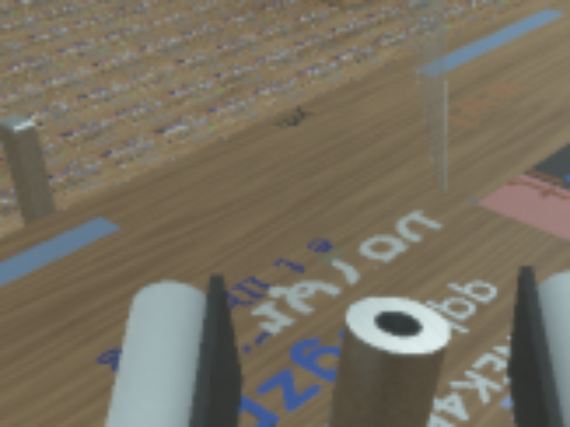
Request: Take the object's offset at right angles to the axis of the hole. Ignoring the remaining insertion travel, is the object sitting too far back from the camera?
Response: No.
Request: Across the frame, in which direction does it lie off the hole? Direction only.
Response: right
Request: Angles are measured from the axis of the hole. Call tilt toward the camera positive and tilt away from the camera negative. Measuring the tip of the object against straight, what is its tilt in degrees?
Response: -4.7°
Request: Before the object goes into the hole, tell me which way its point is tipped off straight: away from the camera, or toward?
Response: Away
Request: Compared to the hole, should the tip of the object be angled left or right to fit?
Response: Left.
